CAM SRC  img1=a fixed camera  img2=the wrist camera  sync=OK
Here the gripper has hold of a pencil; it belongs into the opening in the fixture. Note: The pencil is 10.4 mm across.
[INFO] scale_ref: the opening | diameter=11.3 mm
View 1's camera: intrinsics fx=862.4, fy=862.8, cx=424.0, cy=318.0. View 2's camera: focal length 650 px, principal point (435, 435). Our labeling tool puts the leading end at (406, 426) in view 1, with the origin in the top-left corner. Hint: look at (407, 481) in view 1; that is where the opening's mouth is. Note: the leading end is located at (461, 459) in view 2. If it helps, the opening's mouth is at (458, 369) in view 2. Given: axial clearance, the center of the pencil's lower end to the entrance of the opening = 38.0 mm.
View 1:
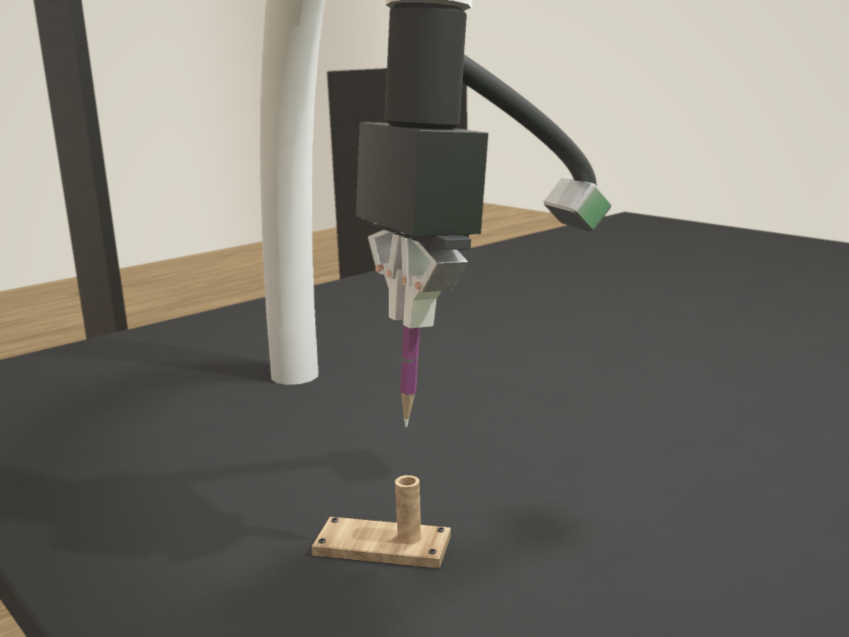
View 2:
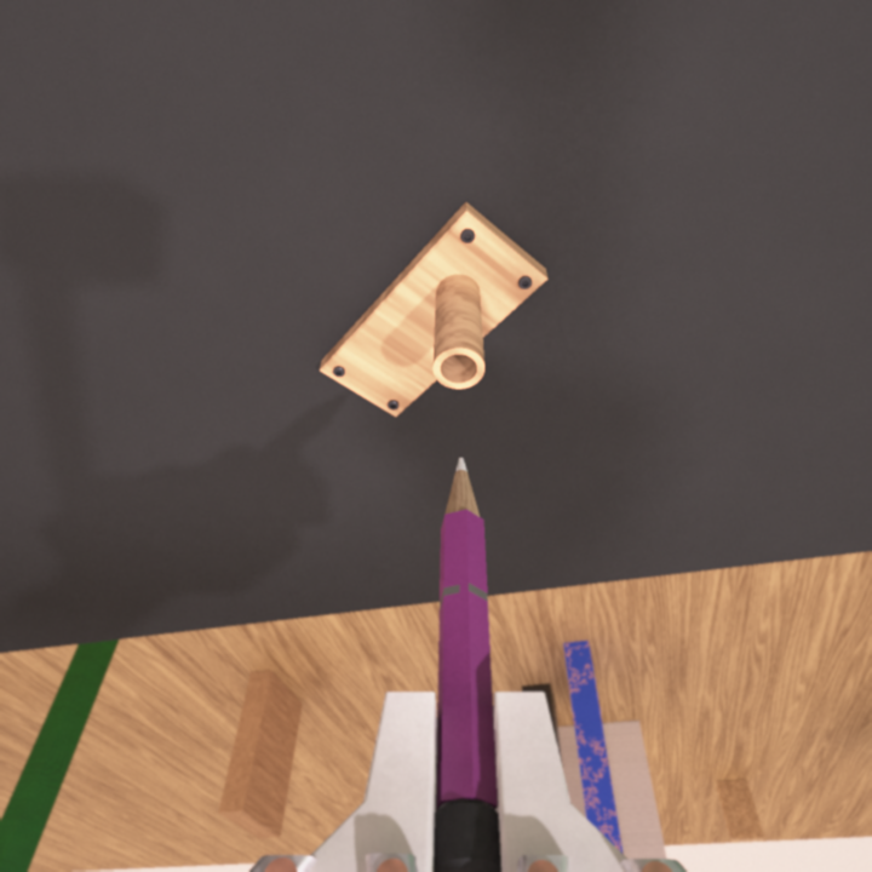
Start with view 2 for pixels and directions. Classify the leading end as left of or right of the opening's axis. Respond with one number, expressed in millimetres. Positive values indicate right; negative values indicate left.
0

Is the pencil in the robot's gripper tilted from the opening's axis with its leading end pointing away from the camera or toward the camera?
away

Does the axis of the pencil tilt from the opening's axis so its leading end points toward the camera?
no
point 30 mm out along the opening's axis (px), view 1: (405, 438)
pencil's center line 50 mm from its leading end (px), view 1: (410, 350)
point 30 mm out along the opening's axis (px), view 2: (459, 439)
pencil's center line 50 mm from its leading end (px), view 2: (463, 623)
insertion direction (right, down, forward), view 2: [0.02, -0.70, 0.71]
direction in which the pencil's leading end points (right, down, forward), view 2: [0.02, -0.63, 0.78]
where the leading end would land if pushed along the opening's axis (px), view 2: (460, 367)
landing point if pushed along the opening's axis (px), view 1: (408, 481)

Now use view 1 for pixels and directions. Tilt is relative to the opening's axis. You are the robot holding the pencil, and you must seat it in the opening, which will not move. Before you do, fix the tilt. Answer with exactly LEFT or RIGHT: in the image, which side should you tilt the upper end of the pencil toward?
LEFT

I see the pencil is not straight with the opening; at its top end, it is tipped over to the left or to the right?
It is tipped to the right.
